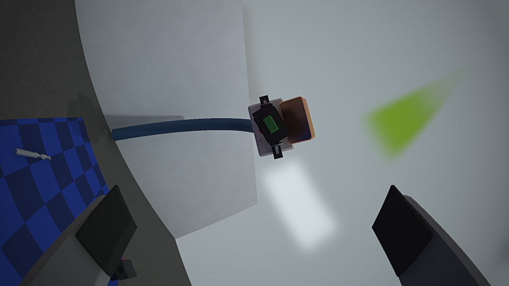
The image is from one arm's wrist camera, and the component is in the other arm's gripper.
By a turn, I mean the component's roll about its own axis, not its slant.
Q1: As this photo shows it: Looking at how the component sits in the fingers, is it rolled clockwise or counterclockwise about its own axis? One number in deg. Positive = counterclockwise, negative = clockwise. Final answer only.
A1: 17
